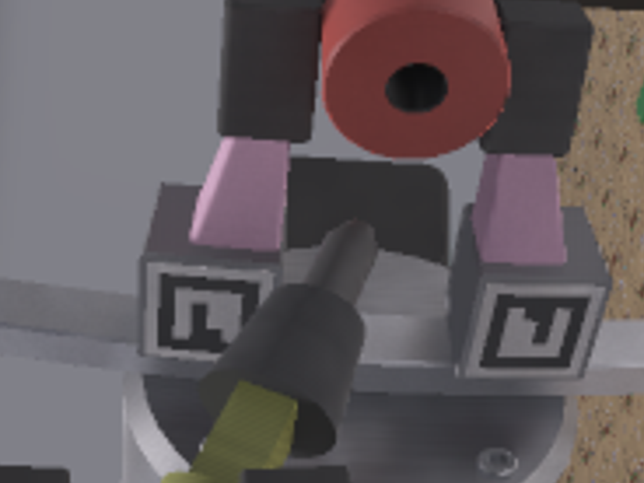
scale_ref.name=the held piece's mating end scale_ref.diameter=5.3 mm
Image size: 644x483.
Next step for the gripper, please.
Tilt the held piece's tail end 20 degrees to the right, pivoting on its tip. Move the held piece 0.67 cm to the right and 0.66 cm toward the viewer. Then slide it straight in.
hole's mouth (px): [416, 88]
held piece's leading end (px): [359, 230]
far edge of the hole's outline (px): [418, 111]
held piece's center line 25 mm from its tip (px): [254, 436]
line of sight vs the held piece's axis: 50 degrees
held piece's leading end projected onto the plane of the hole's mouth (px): [357, 143]
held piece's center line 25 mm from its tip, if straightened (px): [361, 443]
